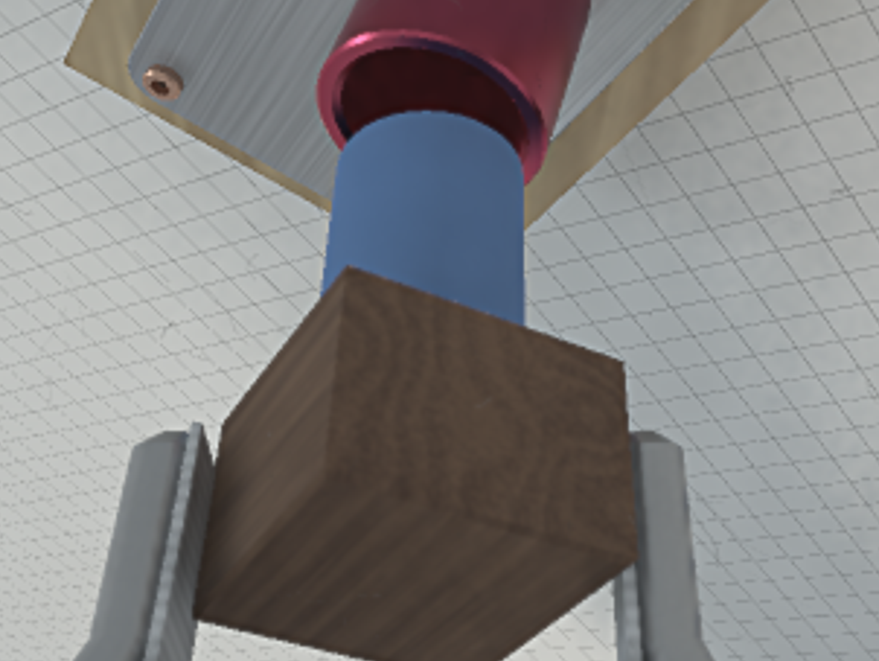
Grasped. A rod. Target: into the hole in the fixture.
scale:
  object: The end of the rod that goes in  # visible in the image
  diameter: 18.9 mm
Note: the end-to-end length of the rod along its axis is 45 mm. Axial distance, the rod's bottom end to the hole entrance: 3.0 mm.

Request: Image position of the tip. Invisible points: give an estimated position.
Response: (430, 166)
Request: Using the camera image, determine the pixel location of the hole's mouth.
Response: (429, 124)
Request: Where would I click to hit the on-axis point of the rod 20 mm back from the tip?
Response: (421, 327)
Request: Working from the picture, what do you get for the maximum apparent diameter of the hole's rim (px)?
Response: 190
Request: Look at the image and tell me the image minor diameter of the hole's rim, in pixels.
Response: 127
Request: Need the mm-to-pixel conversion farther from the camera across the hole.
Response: 6.5
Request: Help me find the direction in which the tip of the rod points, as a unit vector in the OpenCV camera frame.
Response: [0.00, -0.69, 0.72]
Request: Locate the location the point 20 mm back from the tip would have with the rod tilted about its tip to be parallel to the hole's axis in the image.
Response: (369, 322)
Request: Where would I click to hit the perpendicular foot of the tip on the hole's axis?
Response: (420, 145)
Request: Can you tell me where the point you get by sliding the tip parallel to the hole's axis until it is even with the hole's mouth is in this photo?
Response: (438, 146)
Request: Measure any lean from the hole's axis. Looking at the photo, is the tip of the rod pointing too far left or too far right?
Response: It's pointing too far left.
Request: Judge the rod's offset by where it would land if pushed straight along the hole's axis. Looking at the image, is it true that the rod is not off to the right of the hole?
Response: No
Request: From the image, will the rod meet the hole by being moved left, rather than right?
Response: Yes
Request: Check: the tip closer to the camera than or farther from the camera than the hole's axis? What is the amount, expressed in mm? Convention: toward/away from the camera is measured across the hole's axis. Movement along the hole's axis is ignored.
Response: 2 mm farther
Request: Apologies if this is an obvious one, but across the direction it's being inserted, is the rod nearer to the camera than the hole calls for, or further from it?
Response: further
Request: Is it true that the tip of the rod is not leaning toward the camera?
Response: Yes
